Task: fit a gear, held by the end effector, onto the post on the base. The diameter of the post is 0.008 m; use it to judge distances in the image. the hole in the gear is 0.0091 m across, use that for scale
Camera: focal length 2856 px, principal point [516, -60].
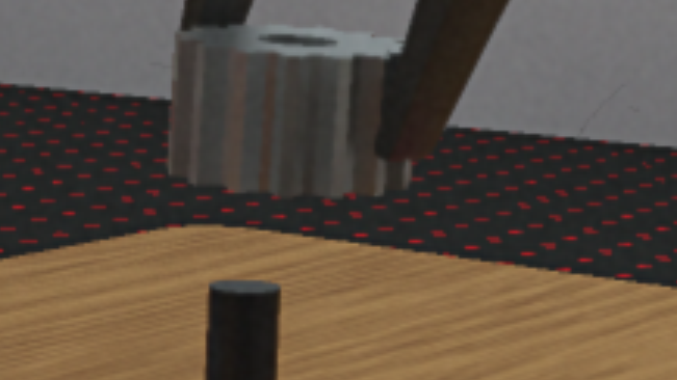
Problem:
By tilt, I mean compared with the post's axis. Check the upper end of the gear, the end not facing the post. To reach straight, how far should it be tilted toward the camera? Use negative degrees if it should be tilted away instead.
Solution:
-2°
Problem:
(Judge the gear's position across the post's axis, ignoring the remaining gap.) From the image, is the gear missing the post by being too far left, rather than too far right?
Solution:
No
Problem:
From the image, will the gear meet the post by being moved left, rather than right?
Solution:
Yes
